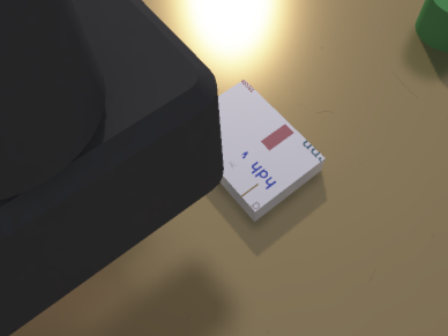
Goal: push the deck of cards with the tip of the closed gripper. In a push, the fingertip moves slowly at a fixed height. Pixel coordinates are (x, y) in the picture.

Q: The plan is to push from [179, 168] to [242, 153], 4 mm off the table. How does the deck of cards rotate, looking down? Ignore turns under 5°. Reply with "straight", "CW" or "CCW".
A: straight
